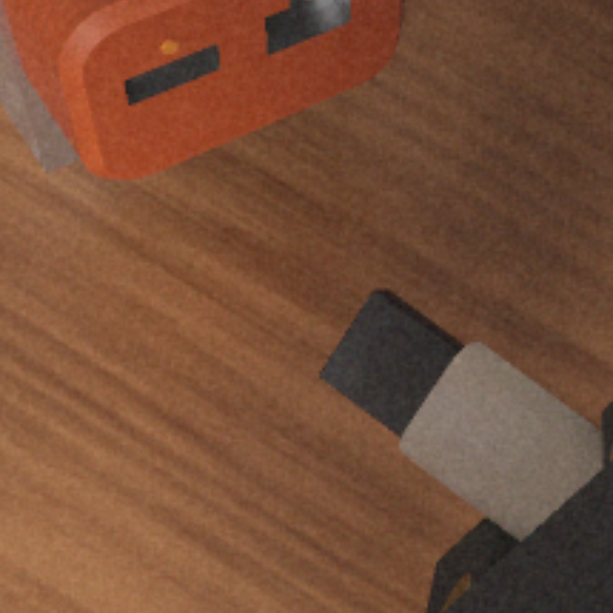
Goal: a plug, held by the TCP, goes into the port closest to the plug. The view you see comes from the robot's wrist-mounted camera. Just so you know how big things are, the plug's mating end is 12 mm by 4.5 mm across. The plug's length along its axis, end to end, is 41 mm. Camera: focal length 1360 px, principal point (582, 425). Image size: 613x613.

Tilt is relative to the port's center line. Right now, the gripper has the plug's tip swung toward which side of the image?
Left
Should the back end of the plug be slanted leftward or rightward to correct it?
It should be slanted leftward.
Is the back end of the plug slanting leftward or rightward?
It slants rightward.
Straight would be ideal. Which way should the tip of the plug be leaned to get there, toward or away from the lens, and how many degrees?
Away from the lens, 8°
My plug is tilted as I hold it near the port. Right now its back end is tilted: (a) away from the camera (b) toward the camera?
a
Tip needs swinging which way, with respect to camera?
Away from the camera.
